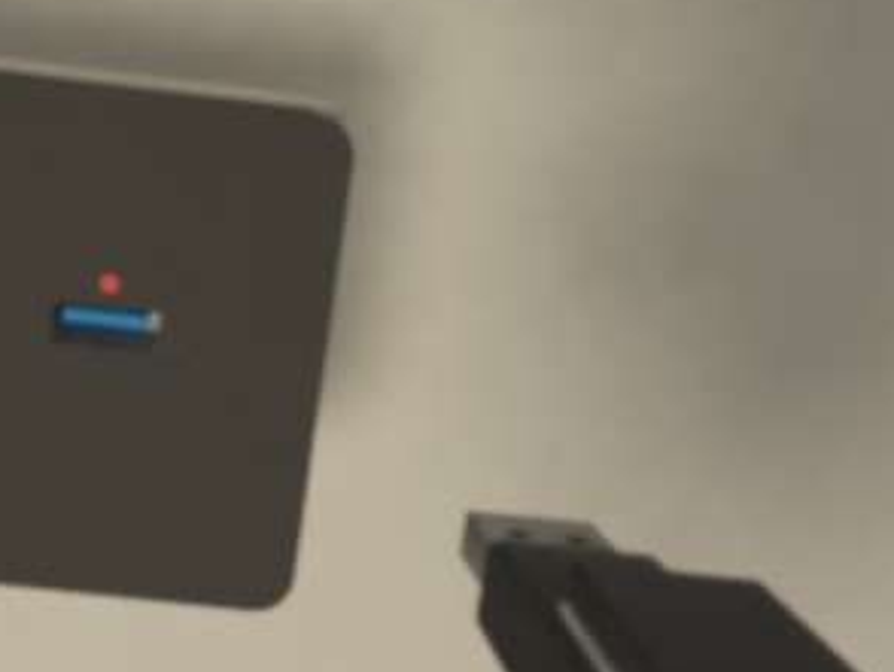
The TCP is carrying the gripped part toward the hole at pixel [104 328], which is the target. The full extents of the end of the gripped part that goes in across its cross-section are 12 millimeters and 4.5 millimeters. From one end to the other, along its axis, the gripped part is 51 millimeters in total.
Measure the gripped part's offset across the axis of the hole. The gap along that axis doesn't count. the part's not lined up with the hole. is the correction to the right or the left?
to the left
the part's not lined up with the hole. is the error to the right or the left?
to the right
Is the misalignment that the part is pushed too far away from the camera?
Yes
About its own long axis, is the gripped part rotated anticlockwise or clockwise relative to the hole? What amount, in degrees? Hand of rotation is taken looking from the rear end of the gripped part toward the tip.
0°
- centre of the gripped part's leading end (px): (525, 538)
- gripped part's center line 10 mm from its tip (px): (558, 580)
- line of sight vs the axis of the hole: 12°
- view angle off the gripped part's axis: 26°
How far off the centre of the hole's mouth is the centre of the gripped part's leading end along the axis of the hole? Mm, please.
Unclear when looking along the axis: about 29 to 44 mm. A side view would help.
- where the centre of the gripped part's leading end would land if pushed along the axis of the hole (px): (457, 441)
